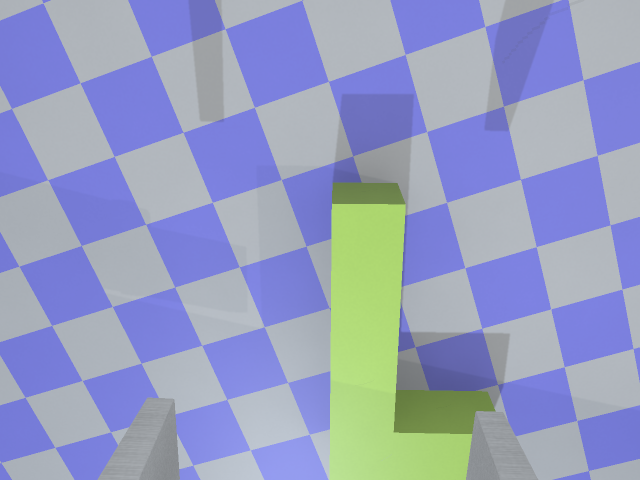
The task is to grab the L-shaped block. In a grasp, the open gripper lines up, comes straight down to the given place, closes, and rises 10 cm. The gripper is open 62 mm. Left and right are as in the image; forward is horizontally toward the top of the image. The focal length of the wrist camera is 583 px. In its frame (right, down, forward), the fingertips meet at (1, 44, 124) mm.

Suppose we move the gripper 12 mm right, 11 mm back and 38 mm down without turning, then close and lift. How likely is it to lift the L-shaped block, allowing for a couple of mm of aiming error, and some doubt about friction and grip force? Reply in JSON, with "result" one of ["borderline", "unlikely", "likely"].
{"result": "borderline"}
